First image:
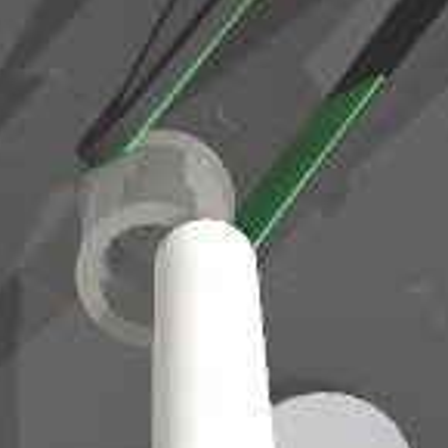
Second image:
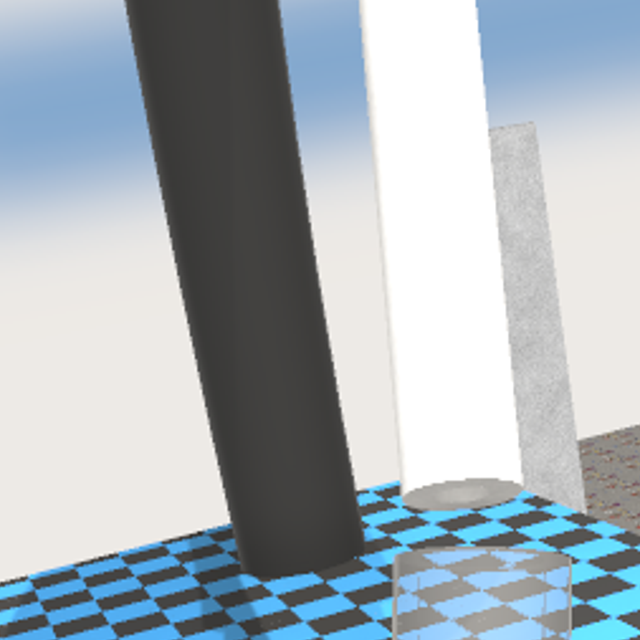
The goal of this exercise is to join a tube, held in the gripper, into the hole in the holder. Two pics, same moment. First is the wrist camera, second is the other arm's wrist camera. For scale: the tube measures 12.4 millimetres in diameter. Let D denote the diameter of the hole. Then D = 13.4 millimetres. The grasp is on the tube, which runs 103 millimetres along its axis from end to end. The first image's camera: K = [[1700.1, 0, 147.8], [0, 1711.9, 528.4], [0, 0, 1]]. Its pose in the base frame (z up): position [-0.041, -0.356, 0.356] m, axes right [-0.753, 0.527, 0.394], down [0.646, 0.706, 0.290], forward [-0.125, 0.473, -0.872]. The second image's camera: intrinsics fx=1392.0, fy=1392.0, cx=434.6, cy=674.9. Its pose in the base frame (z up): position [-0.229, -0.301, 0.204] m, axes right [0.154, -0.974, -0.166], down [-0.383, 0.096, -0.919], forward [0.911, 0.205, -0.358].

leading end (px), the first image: (205, 266)
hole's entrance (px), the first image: (151, 275)
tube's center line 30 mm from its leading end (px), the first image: (210, 394)
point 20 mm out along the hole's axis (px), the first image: (146, 335)
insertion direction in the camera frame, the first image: [0.03, -0.47, 0.88]
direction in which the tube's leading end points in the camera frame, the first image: [0.01, -0.58, 0.82]
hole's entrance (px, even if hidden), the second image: (482, 559)
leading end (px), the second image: (462, 495)
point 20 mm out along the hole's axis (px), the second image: (486, 373)
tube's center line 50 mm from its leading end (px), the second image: (420, 37)
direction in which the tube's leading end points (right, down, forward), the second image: [0.09, 0.99, -0.13]
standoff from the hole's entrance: 5.6 mm
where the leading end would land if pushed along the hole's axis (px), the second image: (461, 549)
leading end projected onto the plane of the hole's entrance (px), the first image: (205, 252)
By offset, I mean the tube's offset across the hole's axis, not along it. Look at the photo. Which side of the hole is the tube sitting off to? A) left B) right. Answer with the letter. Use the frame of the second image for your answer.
A
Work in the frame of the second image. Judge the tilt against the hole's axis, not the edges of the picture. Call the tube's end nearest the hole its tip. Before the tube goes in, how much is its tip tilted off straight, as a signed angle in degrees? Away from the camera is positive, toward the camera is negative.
-4°
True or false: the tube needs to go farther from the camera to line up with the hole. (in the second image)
True
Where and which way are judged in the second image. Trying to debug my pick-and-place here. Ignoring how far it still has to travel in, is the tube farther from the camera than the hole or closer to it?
Closer
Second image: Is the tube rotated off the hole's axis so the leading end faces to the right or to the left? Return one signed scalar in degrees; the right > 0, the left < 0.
6
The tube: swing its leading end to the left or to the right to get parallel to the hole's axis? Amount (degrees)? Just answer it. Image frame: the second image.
left, 6°
